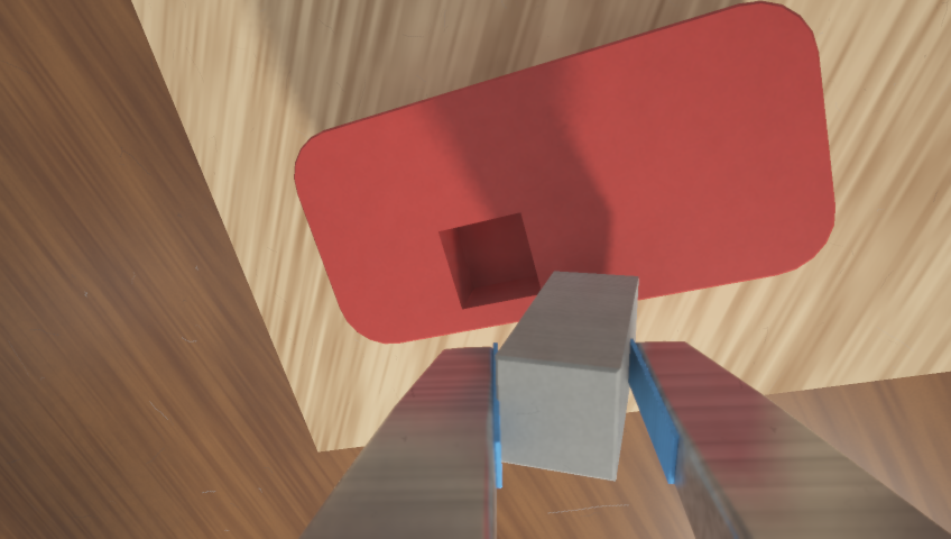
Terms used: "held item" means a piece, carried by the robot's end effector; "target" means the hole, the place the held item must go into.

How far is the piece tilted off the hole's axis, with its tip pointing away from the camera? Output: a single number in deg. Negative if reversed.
2
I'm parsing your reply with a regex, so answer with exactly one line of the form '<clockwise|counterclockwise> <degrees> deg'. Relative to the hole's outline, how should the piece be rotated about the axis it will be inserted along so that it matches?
counterclockwise 14 deg
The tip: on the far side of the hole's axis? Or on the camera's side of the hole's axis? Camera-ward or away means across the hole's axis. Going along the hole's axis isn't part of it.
Far side
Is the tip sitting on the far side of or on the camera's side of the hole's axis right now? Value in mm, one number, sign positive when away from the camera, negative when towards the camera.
2
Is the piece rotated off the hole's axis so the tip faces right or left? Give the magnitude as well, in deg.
Right, 7°
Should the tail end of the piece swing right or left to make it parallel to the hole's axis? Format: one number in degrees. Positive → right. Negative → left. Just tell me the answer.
7
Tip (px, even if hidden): (594,312)
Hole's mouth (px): (490,262)
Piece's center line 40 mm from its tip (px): (555,417)
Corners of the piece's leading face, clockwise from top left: (556,272), (636,277), (632,351), (556,344)
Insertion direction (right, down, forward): [0.20, -0.33, 0.92]
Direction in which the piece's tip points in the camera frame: [0.32, -0.27, 0.91]
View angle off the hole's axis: 21°
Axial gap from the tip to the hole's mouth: 6 mm
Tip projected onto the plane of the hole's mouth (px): (594,300)
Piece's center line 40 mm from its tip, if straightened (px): (592,437)
